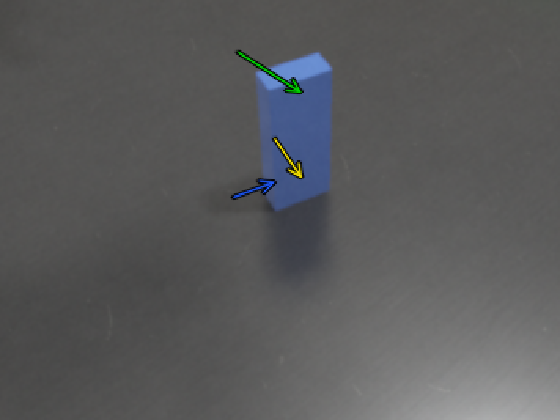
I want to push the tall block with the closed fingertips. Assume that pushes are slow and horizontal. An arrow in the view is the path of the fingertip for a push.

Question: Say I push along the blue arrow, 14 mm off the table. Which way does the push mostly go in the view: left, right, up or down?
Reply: right

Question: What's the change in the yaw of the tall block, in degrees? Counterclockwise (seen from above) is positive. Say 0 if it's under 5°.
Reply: 0
